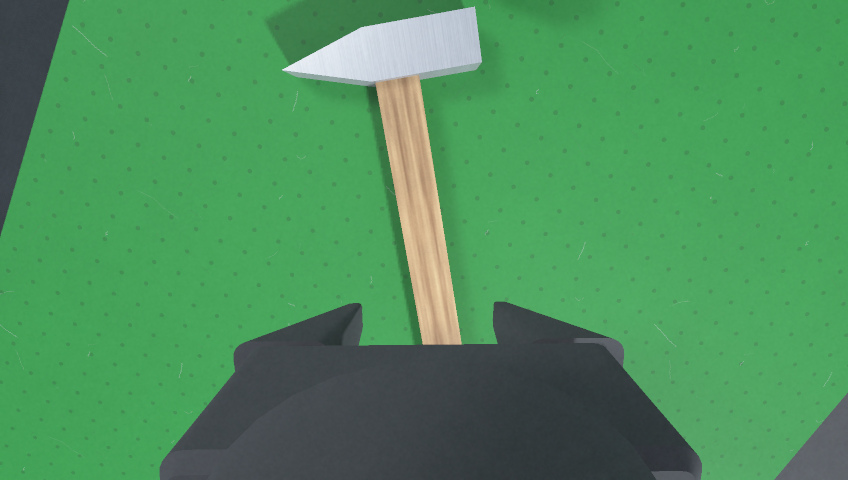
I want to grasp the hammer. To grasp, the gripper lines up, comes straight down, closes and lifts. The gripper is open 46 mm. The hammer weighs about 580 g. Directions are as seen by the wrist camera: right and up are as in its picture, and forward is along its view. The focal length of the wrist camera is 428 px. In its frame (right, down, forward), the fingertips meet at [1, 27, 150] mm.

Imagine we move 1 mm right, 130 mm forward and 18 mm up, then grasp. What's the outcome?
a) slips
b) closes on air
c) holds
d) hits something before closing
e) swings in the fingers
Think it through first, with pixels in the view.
Open fingertips: [393, 253] and [463, 252]
Their height above the table: 5 mm
Way in: clear.
The fingers overlap it by 16 mm from their tips.
Width at the pads: 26 mm
Once gripped, the pads press on it about 10° from head-on.
Weight: about 580 g
Center of mass: [404, 83], 105 mm horizontally from the middle of where it's gripped
That's more twist than the pads can resist.
Answer: e

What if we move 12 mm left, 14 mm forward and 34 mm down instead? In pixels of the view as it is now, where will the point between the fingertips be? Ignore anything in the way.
[395, 398]

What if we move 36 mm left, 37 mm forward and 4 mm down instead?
[345, 308]

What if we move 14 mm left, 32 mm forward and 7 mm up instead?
[394, 285]

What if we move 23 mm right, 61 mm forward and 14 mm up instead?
[473, 265]

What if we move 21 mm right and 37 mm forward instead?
[473, 300]

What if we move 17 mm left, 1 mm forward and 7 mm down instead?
[379, 335]

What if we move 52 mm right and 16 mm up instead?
[574, 271]

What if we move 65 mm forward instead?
[426, 292]
